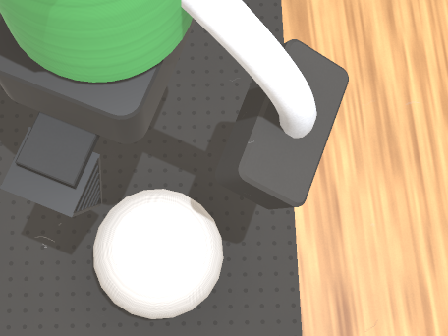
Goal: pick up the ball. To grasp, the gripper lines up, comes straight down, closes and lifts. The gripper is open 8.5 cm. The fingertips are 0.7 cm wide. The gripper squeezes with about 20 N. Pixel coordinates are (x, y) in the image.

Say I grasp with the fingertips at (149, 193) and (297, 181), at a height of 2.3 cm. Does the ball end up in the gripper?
No
